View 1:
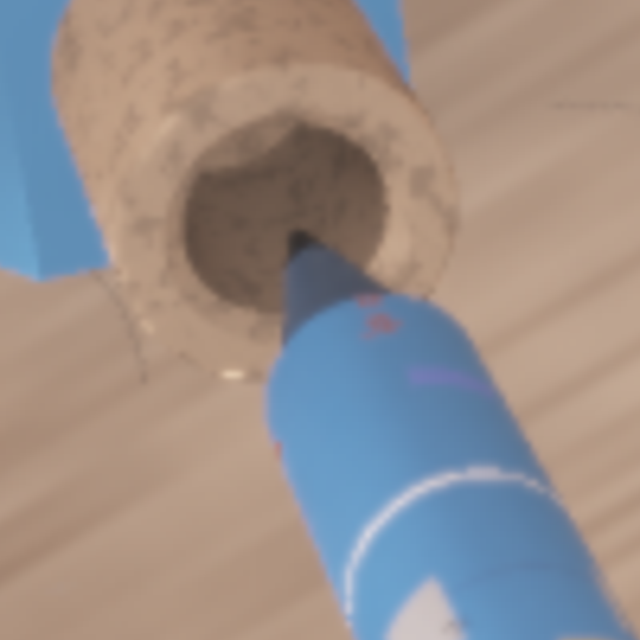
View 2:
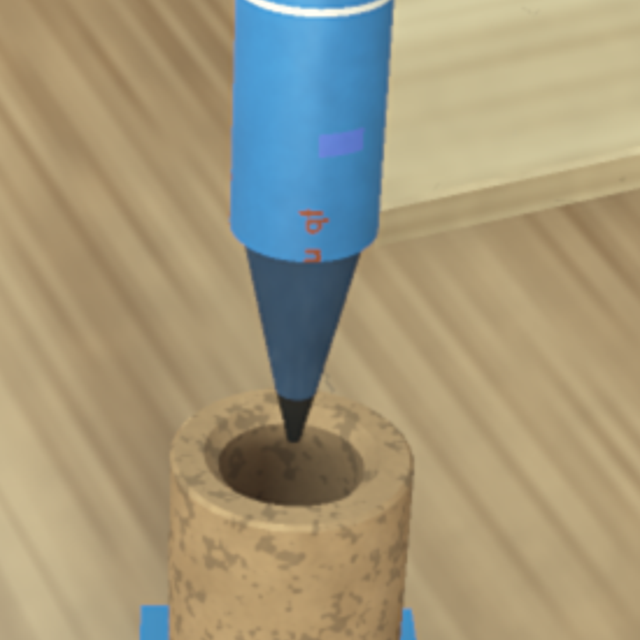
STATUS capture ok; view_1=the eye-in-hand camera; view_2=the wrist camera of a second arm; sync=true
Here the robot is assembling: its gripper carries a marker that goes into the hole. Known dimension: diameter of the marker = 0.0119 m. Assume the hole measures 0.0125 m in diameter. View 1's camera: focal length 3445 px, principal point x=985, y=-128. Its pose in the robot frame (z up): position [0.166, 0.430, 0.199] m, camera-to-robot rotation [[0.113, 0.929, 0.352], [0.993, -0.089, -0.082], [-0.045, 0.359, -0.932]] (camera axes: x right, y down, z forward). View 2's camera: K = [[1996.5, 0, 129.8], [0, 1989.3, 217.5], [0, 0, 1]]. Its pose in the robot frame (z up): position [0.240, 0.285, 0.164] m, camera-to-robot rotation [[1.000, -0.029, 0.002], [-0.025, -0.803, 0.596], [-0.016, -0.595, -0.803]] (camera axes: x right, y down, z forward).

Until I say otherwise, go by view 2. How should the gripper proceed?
It's lined up and straight, so slide it straight in.
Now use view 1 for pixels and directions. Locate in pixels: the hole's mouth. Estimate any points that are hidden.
x=290, y=227
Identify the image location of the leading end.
x=297, y=237
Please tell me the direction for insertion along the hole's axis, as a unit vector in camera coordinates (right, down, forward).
[-0.37, -0.31, 0.88]
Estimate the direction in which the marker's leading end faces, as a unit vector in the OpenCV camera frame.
[-0.37, -0.31, 0.87]
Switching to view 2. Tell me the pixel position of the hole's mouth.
x=291, y=453
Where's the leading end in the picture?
x=293, y=439
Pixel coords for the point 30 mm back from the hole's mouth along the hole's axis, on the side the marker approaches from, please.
x=305, y=138
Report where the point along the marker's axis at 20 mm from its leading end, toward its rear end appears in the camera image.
x=303, y=234
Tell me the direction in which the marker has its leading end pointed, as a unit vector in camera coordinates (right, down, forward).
[0.00, 0.87, 0.48]
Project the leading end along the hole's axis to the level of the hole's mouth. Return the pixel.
x=293, y=452
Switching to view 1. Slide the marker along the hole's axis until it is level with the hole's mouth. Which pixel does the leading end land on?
x=293, y=228
